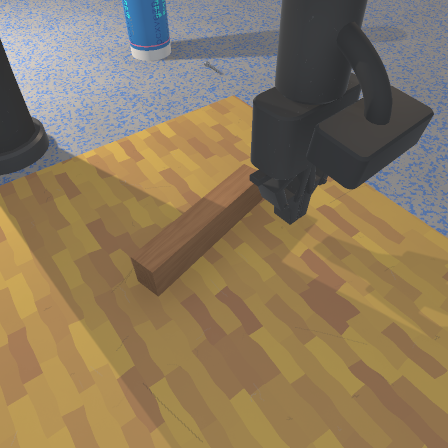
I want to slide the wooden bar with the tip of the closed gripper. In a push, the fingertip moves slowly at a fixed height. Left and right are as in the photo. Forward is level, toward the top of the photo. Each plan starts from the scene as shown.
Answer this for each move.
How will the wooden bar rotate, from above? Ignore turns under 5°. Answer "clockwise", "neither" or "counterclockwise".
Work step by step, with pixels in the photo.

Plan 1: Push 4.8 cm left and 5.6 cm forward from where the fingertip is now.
Center of mass: (205, 224)
Path: (290, 213) to (233, 171)
Looking along the push, its line passes 6.0 cm right of the center of mass.
Pushing on the right turns it counterclockwise.
Answer: counterclockwise

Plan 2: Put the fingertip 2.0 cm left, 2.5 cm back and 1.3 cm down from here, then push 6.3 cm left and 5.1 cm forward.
Center of mass: (205, 224)
Path: (268, 246) to (195, 204)
Looking along the push, its line passes 1.9 cm right of the center of mass.
Pushing on the right turns it counterclockwise.
Answer: counterclockwise
